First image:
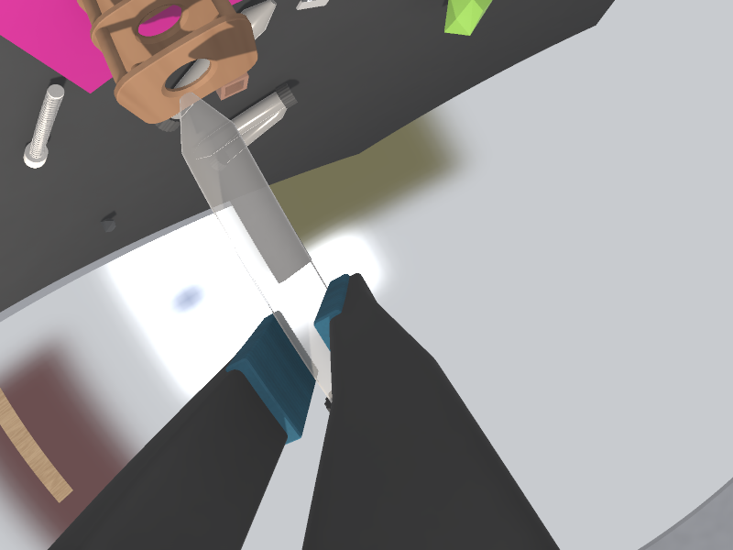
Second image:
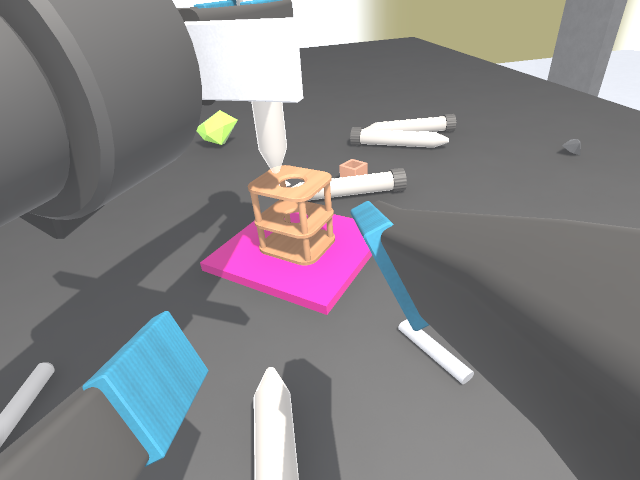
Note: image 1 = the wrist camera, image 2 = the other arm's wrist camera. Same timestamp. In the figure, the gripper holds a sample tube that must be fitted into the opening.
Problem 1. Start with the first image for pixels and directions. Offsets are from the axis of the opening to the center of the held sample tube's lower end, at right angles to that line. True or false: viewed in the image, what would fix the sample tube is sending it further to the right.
True

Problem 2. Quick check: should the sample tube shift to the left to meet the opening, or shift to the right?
It should shift to the right.

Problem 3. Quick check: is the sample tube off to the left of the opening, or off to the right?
It's off to the left.

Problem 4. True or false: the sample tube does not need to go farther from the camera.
False

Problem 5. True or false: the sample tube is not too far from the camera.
True
